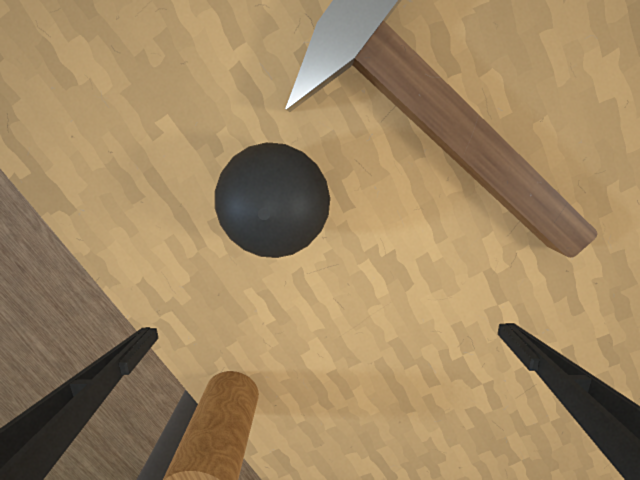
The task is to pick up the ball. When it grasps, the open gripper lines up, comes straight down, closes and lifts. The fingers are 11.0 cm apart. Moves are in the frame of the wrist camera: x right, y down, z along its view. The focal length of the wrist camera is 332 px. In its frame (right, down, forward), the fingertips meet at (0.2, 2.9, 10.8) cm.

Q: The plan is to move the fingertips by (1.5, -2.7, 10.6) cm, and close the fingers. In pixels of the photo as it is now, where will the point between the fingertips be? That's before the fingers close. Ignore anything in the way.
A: (346, 243)

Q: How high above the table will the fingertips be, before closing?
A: 4.1 cm

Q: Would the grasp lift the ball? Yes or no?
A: No
